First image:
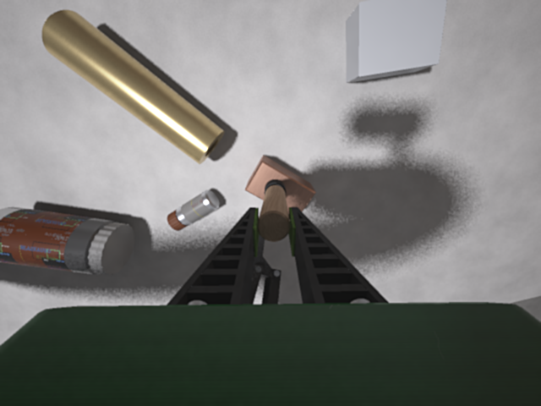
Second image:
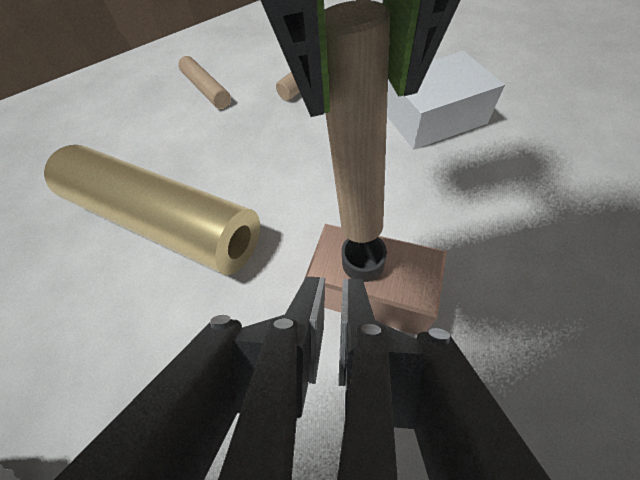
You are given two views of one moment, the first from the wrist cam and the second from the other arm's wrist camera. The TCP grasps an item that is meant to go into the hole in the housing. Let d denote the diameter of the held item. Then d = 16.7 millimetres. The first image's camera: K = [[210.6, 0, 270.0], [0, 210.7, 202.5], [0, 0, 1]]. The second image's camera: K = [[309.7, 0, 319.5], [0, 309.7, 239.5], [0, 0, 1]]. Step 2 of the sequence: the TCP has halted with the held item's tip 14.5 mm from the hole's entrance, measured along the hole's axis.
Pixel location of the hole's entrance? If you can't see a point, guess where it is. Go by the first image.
(275, 193)

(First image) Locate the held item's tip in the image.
(275, 194)

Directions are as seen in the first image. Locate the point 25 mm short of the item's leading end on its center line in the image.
(274, 202)

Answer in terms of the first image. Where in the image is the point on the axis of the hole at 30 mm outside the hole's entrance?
(275, 205)

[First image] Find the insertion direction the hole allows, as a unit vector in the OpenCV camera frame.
[0.00, -0.37, 0.93]

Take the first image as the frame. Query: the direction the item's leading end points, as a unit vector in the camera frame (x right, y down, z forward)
[0.03, -0.26, 0.97]

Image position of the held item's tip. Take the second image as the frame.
(362, 227)

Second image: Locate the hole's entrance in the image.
(363, 251)

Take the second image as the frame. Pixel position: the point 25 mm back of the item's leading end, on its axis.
(359, 181)

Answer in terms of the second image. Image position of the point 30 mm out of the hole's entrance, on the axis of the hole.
(366, 210)

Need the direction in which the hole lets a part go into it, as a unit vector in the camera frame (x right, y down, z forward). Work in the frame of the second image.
[0.09, 0.51, 0.86]

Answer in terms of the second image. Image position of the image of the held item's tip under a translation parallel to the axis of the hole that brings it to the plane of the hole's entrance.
(361, 244)

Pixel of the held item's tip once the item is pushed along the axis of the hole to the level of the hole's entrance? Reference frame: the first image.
(274, 189)

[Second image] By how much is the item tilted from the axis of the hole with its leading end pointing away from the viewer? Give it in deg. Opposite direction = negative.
-6

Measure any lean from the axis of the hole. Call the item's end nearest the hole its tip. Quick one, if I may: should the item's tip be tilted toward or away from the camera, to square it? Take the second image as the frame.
Away

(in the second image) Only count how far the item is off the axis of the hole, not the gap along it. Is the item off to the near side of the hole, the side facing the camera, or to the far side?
far

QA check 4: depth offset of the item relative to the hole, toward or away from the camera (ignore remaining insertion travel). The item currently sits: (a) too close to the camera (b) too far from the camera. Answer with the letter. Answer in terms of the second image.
b

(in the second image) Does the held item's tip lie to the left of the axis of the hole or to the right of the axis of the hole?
Left

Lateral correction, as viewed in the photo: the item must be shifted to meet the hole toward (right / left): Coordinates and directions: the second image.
Right

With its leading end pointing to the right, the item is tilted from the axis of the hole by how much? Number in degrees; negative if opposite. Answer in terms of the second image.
4

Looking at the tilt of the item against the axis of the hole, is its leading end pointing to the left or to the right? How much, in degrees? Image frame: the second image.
4 degrees right

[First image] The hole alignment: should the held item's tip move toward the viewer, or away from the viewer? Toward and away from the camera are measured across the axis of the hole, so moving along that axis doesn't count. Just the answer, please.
Away

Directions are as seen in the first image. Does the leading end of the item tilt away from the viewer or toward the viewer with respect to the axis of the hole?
Away

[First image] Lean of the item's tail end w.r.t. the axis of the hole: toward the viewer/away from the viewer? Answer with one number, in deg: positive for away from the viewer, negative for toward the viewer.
-7
